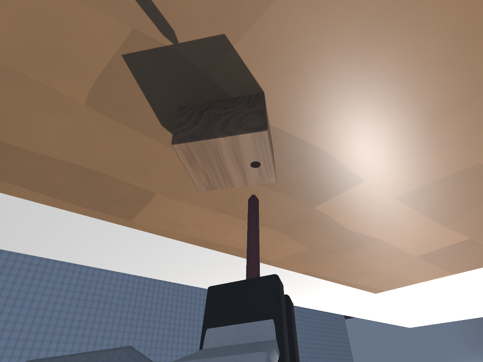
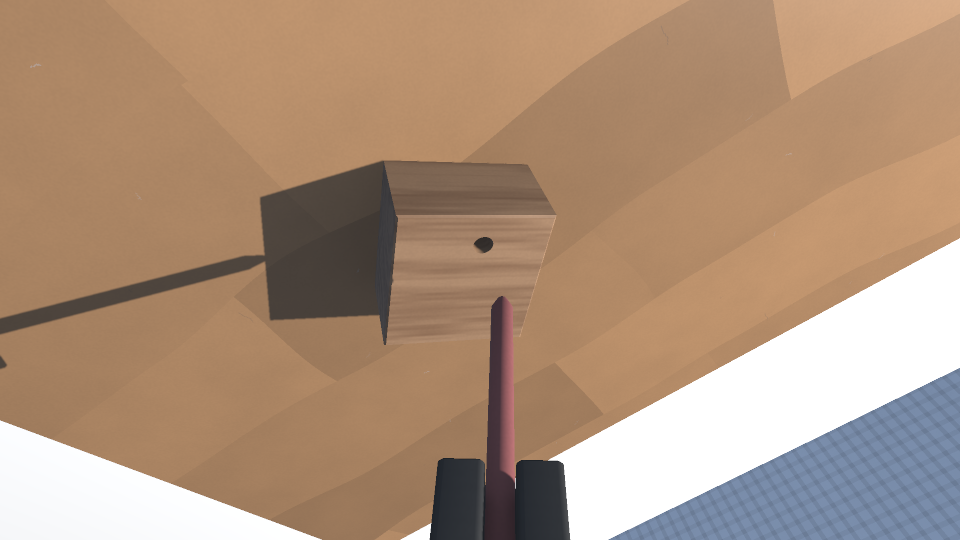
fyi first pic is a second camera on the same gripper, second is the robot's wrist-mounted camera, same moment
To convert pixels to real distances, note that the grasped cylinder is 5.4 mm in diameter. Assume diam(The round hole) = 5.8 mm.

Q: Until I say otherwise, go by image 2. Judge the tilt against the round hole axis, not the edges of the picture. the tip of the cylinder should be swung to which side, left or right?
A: left
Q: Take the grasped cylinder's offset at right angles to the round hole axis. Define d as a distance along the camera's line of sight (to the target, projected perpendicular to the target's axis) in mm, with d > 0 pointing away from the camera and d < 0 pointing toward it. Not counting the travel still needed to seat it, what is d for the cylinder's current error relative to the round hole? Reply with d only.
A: 1.9
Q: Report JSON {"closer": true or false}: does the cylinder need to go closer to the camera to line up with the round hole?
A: {"closer": true}
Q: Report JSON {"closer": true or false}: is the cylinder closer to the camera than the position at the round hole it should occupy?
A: {"closer": false}
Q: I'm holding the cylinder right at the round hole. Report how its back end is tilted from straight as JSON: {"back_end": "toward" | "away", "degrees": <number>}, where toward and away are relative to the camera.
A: {"back_end": "toward", "degrees": 7}
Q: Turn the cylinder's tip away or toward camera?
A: toward
